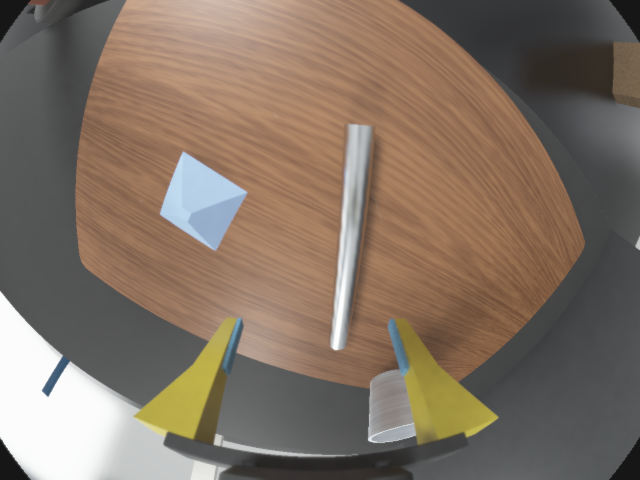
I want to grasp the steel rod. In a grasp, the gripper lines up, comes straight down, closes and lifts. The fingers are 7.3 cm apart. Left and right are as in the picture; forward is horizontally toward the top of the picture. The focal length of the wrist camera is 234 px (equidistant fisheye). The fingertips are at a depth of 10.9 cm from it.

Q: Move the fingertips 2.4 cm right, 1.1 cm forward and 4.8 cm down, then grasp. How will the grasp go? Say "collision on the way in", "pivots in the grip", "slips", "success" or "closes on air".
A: closes on air

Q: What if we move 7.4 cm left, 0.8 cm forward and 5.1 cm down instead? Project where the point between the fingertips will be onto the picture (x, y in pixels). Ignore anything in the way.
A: [209, 255]

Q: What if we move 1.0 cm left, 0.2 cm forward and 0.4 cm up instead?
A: [295, 328]
